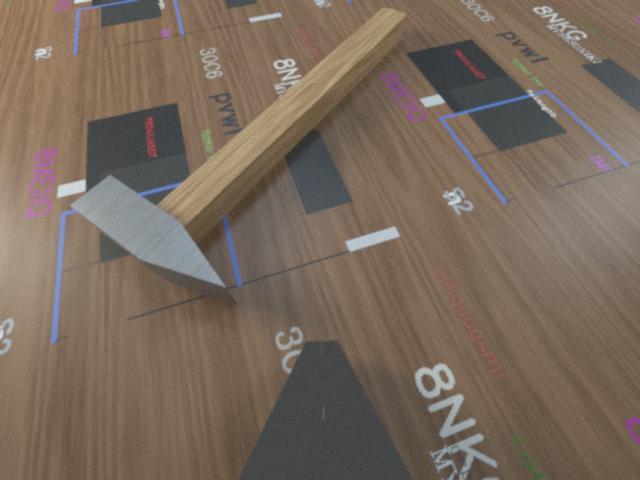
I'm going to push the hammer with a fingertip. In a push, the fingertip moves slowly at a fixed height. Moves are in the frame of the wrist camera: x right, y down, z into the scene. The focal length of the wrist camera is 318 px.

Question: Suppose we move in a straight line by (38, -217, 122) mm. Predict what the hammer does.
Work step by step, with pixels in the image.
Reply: The push goes from (321, 350) to (367, 28).
In the image, it goes mostly up.
The center of mass is at (180, 211). Projected to the push's height, it's at (184, 217).
The push's line passes right of the center of mass.
Pushing up, right of the center of mass, turns it counterclockwise.
Answer: It slides, and turns counterclockwise by about 10° (seen from above).

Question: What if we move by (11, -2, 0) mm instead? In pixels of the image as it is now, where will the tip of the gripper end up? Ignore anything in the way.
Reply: (348, 344)

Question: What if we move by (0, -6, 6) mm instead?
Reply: (321, 331)

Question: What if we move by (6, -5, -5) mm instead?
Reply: (337, 343)
